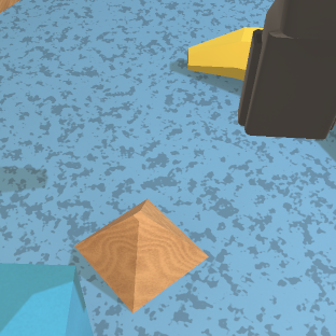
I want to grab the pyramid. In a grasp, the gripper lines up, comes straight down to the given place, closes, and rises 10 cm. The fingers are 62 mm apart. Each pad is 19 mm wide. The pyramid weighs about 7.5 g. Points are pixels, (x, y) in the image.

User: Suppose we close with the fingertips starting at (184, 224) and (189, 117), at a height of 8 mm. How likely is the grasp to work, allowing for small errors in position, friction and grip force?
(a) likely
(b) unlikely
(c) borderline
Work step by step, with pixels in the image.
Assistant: Way in: a finger hits the pyramid at (160, 225).
Answer: b
